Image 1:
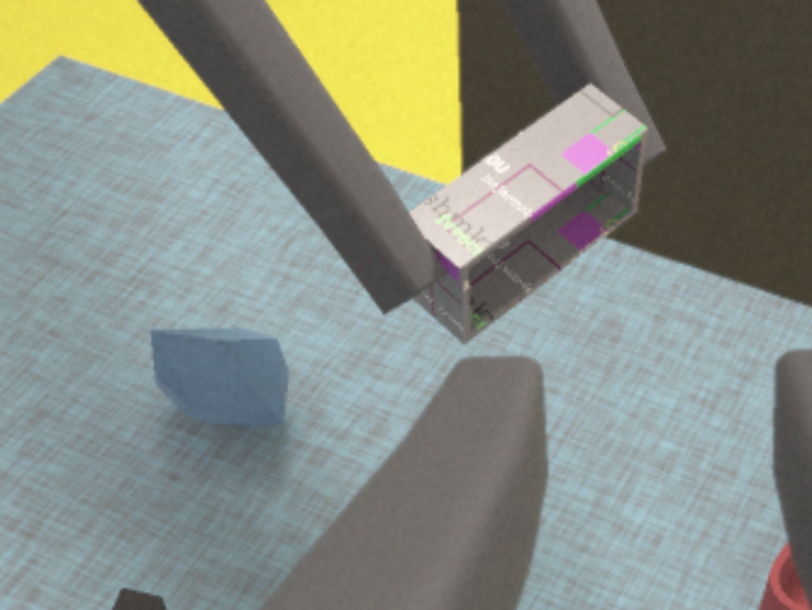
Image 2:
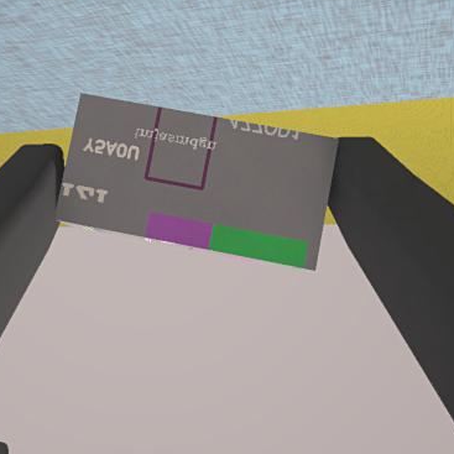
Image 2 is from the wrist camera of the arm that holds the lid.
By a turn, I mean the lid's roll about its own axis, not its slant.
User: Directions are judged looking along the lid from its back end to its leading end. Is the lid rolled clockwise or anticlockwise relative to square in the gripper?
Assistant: clockwise
